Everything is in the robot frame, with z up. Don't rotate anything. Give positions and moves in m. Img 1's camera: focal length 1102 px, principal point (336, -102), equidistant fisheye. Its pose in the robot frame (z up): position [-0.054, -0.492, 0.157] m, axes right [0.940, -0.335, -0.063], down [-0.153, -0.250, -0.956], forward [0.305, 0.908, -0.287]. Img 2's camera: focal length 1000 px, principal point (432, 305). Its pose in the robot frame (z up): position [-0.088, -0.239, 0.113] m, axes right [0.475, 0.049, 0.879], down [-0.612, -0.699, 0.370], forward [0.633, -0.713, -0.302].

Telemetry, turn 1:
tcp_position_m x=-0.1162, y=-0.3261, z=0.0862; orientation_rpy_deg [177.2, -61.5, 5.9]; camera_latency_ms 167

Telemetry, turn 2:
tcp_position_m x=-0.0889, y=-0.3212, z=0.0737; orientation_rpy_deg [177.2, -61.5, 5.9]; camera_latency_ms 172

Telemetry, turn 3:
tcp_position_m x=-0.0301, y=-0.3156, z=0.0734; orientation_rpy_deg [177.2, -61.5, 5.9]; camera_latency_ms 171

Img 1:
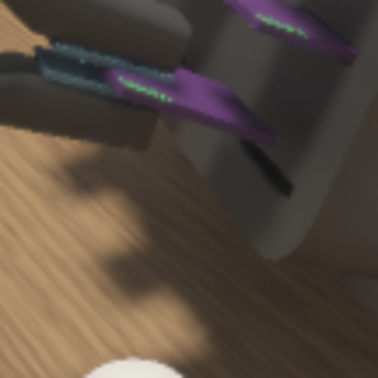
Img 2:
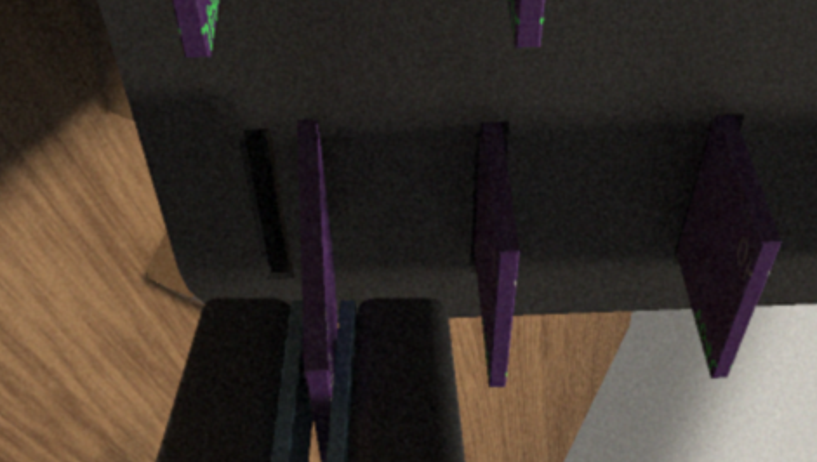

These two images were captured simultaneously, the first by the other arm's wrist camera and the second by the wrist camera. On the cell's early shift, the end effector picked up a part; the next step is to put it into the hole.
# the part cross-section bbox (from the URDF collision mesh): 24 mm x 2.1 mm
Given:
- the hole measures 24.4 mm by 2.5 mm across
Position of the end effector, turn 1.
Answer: x=-0.1162, y=-0.3261, z=0.0862
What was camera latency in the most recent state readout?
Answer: 171 ms
